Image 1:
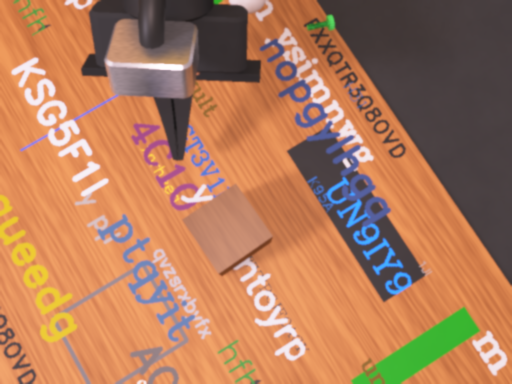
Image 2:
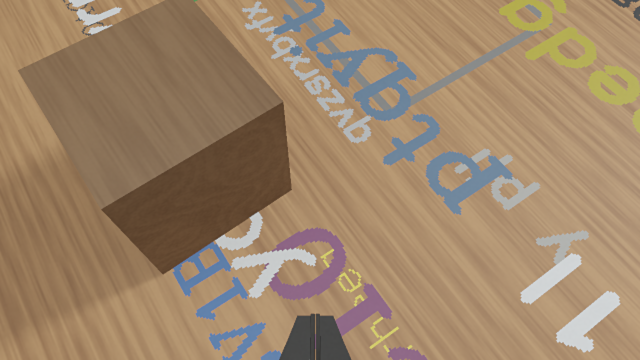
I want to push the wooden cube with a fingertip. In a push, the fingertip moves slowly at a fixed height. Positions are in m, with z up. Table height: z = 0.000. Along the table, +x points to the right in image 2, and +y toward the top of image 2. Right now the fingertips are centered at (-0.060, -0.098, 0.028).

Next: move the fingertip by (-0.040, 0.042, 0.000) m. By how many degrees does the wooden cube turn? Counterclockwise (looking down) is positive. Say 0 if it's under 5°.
-17

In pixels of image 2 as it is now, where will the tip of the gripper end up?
(160, 164)

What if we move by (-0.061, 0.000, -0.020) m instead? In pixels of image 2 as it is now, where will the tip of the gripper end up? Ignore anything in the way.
(77, 346)

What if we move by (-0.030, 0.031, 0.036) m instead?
(151, 122)

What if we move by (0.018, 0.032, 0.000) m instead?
(386, 202)

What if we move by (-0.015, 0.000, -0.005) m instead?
(248, 337)
